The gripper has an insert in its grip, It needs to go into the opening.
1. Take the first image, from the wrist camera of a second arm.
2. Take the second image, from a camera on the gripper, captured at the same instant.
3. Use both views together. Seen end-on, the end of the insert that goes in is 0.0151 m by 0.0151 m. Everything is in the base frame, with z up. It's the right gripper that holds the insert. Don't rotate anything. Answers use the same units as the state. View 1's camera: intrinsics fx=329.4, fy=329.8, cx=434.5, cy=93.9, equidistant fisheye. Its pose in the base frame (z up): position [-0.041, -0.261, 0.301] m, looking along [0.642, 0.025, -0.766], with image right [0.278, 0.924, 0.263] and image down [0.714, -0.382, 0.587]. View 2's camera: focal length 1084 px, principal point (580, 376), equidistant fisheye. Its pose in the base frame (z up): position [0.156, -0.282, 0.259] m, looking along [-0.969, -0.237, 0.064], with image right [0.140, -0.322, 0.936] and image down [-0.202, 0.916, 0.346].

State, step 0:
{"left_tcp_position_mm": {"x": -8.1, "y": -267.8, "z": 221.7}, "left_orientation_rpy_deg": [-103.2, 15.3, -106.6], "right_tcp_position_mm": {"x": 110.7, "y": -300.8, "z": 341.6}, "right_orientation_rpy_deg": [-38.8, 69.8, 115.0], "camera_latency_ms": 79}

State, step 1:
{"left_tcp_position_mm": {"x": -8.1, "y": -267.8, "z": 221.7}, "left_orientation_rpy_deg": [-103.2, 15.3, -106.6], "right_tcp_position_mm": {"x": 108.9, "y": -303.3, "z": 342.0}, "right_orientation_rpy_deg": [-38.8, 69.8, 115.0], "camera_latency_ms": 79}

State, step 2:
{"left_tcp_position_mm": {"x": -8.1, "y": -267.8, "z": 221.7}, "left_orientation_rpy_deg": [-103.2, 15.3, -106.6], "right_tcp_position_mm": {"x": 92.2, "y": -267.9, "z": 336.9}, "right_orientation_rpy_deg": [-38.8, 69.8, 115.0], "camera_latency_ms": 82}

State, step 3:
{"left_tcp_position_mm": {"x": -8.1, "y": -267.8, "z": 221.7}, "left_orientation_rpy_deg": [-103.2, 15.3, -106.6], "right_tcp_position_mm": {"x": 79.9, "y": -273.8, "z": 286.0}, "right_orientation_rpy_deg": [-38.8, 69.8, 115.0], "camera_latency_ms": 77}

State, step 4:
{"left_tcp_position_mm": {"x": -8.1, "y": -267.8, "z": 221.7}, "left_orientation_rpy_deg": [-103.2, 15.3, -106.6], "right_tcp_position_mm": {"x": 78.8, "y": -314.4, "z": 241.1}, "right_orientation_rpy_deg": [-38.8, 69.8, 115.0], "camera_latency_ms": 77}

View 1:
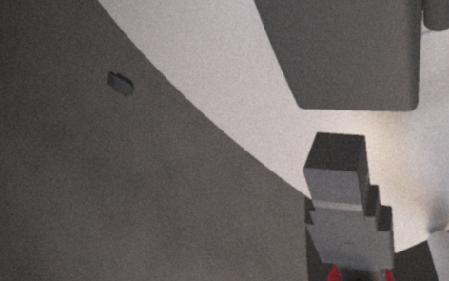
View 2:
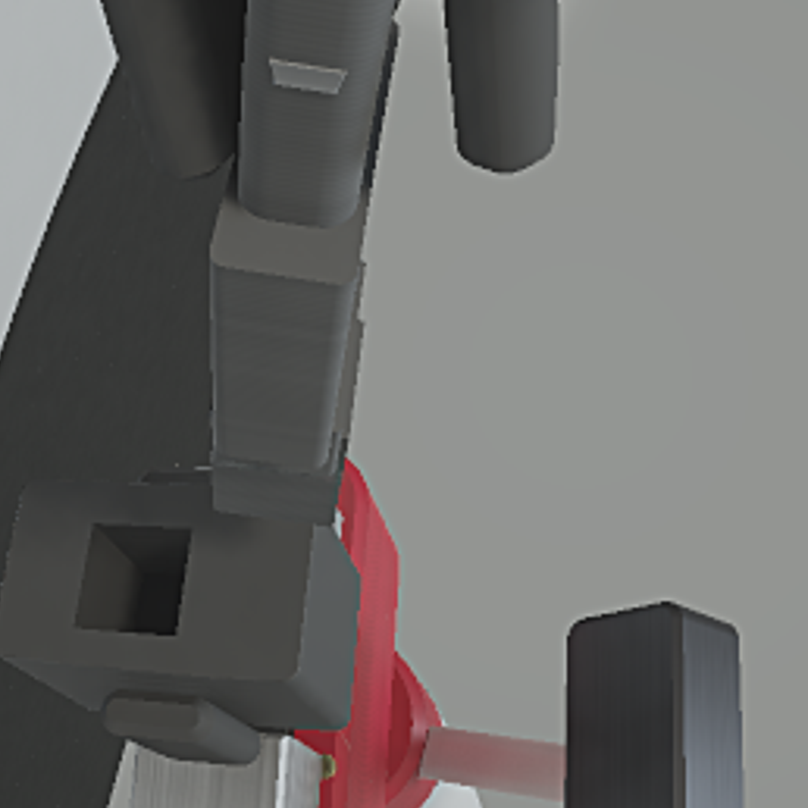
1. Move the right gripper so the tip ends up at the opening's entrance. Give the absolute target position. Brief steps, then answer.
Now at {"x": 78.8, "y": -314.4, "z": 241.1}
Move by {"x": -18.8, "y": 21.9, "z": -18.2}
x: 78.8 - 18.8 = 60.0
y: -314.4 + 21.9 = -292.5
z: 241.1 - 18.2 = 222.9
=> {"x": 60.0, "y": -292.5, "z": 222.9}
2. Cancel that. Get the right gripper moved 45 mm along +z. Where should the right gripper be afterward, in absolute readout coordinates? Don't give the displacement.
{"x": 78.8, "y": -314.4, "z": 286.1}
